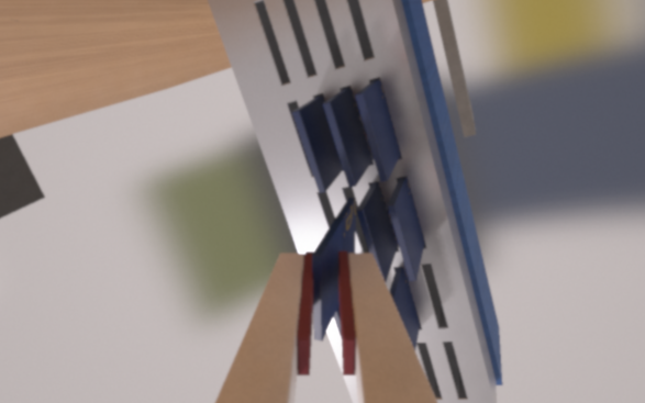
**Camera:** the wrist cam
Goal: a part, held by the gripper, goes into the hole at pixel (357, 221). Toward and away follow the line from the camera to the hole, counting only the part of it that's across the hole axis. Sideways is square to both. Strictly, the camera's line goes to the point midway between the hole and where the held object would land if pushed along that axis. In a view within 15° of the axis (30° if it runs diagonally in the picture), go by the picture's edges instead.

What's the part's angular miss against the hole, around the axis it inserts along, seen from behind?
17 degrees clockwise
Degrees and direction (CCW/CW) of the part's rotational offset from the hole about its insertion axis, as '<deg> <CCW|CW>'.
17 CW
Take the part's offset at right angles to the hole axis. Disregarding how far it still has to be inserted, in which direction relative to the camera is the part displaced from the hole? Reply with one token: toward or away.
toward
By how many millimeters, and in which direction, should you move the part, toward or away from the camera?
4.5 mm away from the camera
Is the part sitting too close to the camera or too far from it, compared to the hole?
Too close
